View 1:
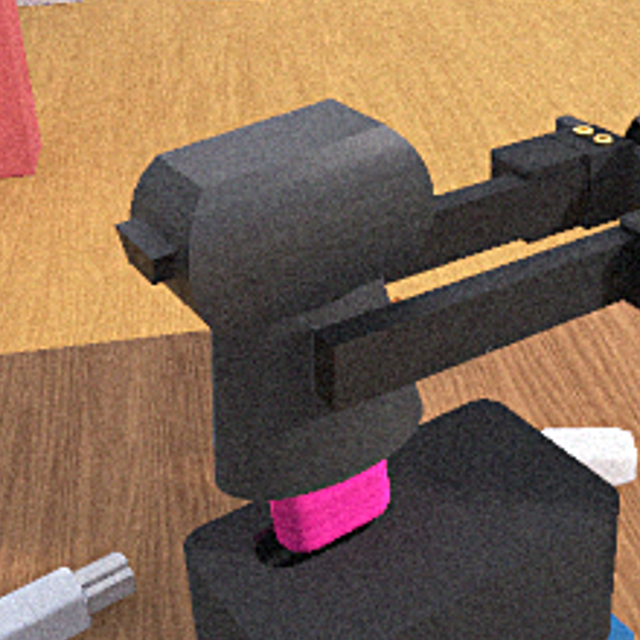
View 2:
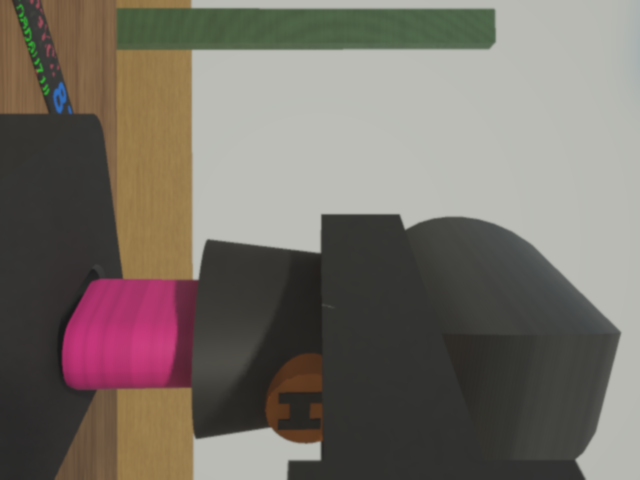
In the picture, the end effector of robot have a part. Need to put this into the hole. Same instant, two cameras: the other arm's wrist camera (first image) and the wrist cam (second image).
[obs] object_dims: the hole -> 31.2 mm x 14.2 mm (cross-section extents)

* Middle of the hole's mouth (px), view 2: (85,319)
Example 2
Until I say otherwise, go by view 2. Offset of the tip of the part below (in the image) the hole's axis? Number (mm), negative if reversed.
2
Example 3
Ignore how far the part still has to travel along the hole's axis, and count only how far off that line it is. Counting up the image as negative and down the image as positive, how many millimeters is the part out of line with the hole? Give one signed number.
+2 mm
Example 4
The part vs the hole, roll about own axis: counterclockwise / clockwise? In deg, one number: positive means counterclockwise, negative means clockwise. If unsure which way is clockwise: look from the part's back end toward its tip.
-1
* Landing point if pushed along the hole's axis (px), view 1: (334,521)
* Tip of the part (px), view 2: (83,330)
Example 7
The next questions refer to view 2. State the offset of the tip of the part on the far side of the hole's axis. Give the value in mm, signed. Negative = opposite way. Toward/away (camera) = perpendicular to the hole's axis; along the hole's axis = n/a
-5
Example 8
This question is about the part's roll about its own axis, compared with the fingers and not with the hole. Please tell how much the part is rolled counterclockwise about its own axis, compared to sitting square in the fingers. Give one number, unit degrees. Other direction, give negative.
0
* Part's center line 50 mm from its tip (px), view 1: (306,349)
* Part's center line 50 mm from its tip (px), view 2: (324,329)
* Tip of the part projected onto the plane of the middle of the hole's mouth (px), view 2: (76,330)
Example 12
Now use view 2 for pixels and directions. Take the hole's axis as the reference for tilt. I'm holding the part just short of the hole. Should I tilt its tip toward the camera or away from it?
Away from the camera.
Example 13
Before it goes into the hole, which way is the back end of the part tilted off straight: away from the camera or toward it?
The back end is tilted 4° away from the camera.
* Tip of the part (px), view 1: (334,517)
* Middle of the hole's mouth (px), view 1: (314,529)
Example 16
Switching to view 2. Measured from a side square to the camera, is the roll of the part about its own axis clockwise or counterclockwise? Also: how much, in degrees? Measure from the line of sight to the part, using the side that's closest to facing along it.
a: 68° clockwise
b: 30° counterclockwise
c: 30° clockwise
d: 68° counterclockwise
b
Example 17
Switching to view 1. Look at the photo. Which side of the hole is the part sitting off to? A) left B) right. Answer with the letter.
B
